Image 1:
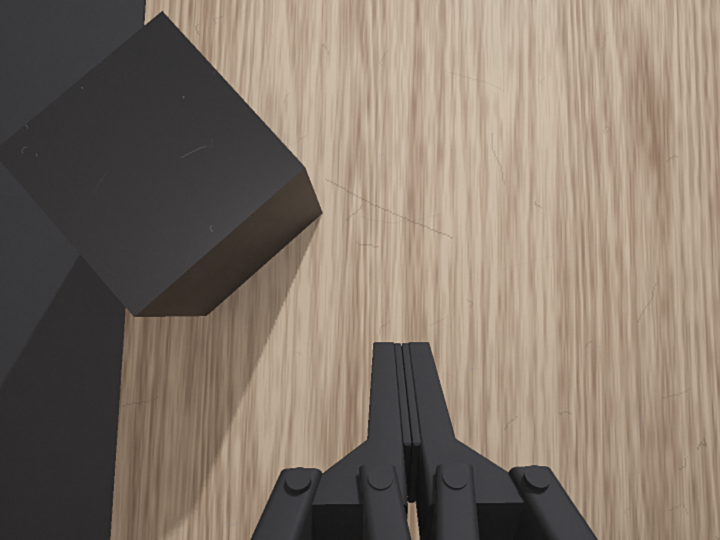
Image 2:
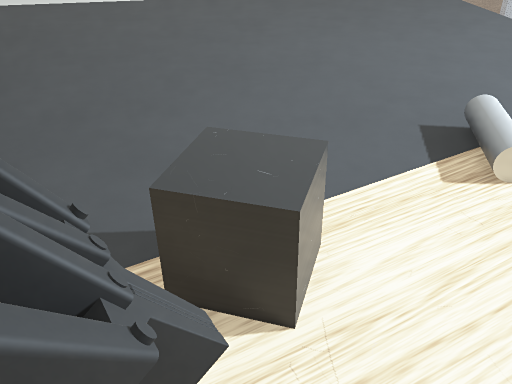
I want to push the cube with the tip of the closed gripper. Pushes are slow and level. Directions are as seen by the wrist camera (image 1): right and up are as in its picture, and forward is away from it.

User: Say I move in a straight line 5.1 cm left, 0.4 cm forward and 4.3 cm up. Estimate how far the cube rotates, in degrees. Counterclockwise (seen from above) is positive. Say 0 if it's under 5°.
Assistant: 0
